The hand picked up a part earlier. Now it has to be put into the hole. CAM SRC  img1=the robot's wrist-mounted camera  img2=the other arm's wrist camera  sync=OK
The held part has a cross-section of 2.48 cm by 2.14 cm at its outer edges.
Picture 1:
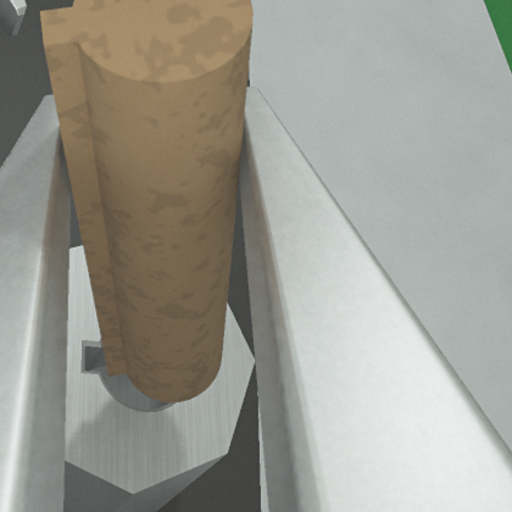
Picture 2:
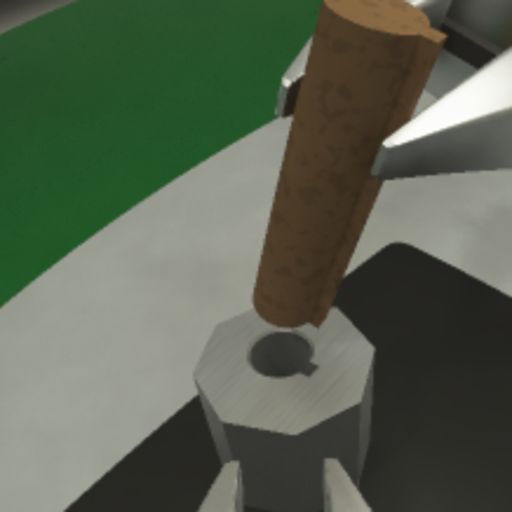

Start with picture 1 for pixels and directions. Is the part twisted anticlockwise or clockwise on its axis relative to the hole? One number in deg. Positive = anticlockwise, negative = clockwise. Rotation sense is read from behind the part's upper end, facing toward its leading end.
8
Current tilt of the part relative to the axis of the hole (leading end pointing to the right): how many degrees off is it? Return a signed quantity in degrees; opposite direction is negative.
18
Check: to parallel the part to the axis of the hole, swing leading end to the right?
no
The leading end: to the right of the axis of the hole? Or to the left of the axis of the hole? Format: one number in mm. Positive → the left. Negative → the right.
-1
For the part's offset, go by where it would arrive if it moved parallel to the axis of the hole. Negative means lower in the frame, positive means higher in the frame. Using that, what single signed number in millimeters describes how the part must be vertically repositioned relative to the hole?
+5 mm
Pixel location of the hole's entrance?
[145, 361]
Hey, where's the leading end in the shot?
[172, 352]
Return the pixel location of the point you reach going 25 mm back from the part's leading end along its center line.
[170, 302]
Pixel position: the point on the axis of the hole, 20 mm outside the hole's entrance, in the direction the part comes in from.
[170, 327]
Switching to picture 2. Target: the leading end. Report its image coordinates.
[285, 300]
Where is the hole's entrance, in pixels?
[280, 352]
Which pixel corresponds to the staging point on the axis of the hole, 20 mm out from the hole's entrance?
[274, 310]
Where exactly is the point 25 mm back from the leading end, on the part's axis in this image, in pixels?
[300, 251]
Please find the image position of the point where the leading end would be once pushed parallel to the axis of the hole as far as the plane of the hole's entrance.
[289, 342]
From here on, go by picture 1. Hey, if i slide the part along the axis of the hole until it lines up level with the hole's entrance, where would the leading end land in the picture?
[146, 384]
